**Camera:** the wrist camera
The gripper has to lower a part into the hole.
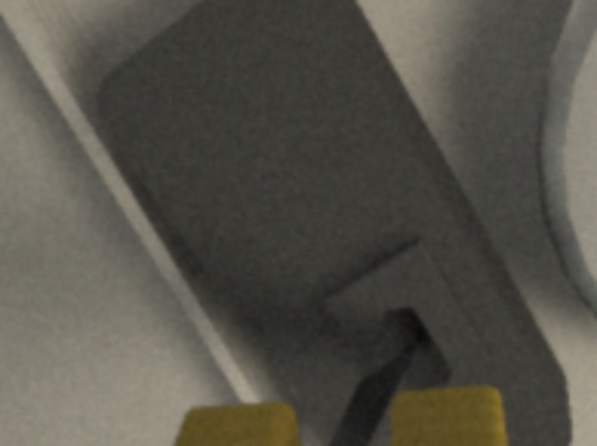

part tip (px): [431, 362]
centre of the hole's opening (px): [408, 332]
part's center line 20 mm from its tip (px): [407, 408]
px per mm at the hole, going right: 7.0
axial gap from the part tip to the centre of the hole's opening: 7.4 mm
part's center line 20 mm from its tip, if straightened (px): [416, 422]
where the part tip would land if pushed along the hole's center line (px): [435, 344]
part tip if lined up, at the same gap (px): [402, 350]

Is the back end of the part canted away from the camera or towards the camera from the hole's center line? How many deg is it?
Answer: 4° towards

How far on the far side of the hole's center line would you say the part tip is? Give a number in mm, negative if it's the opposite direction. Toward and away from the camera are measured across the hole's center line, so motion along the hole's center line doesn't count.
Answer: 0.5

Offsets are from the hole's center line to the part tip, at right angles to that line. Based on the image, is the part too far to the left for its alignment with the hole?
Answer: No

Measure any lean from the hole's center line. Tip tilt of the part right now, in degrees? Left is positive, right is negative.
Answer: -4°

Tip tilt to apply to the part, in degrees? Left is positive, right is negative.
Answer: +4°
